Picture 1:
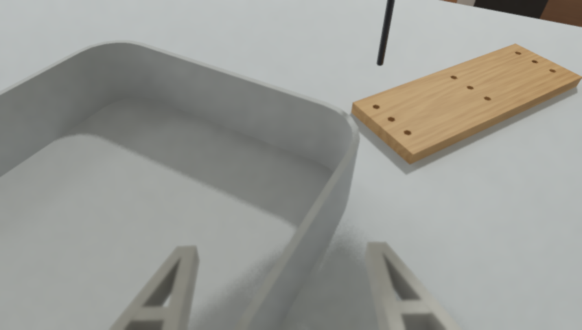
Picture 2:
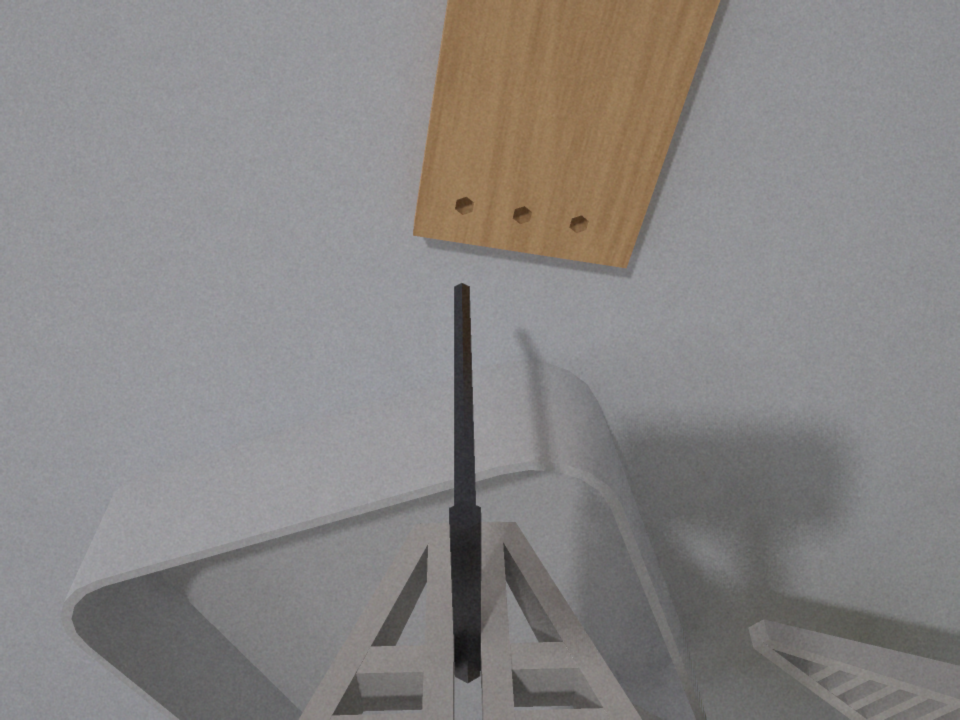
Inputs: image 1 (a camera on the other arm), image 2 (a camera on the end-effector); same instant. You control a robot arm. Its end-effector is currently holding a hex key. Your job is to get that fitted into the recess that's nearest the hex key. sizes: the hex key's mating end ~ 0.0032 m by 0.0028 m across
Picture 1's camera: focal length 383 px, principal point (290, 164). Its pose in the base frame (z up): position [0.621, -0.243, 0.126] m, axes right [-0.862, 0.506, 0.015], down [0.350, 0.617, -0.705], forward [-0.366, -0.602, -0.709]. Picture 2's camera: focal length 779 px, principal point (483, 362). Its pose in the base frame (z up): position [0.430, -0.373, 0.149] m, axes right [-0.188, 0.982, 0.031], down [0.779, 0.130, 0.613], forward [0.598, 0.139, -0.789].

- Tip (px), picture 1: (379, 64)
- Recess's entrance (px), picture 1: (376, 106)
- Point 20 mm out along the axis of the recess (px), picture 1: (383, 73)
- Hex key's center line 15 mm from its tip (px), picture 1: (384, 34)
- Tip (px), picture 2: (461, 289)
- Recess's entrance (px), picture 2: (464, 205)
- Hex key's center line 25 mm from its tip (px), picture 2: (463, 383)
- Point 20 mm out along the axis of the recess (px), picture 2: (465, 256)
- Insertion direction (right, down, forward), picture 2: [-0.03, -0.61, 0.79]
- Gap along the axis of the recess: 25.7 mm
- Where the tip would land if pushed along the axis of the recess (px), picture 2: (460, 221)
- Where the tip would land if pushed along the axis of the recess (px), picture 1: (370, 108)

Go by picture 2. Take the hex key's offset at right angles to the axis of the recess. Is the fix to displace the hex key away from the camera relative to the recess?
No

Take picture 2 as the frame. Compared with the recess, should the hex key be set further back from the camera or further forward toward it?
Further forward

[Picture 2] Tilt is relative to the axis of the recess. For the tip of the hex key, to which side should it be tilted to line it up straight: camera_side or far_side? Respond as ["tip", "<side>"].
["tip", "far_side"]

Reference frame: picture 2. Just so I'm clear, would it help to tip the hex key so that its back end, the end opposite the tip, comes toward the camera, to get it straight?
Yes

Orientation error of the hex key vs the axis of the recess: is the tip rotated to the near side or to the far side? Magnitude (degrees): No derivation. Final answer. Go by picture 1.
2 degrees to the far side

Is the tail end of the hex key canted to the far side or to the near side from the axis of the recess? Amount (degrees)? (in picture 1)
2 degrees to the near side
